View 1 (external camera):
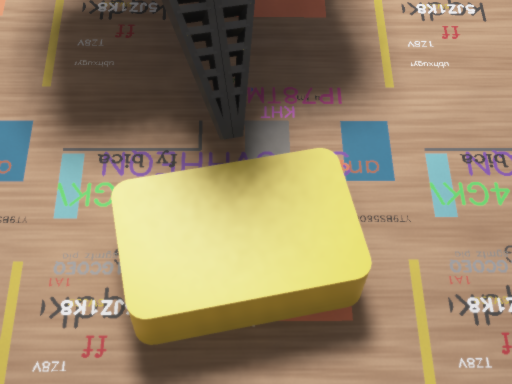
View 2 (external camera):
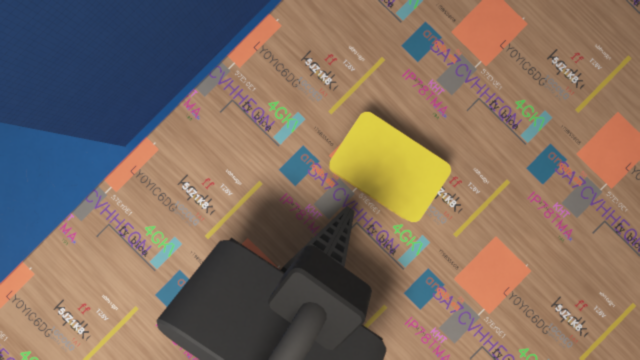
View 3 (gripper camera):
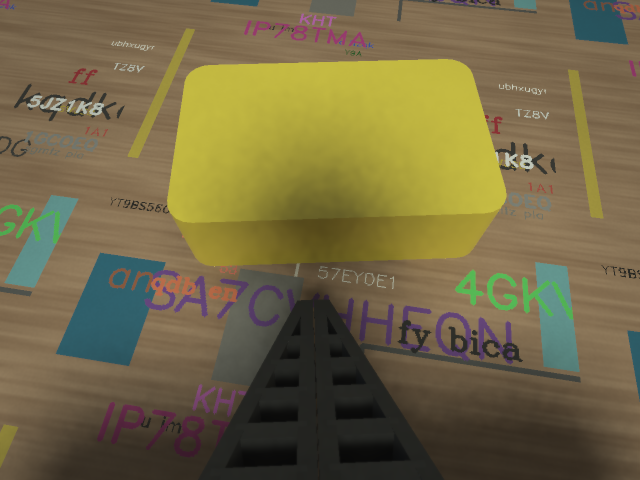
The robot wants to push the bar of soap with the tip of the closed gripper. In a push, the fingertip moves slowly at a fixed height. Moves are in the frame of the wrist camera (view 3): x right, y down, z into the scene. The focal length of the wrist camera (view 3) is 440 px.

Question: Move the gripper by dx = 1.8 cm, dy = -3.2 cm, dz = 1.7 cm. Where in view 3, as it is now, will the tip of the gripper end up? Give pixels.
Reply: [375, 206]

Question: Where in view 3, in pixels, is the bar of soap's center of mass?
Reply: [332, 160]

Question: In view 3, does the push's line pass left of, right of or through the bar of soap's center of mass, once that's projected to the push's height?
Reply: Right of it

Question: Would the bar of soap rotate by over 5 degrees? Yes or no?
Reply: Yes

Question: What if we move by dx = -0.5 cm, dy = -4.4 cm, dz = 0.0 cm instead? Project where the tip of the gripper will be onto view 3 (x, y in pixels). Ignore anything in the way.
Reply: [293, 154]

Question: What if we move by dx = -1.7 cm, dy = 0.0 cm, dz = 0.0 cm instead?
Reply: [248, 326]
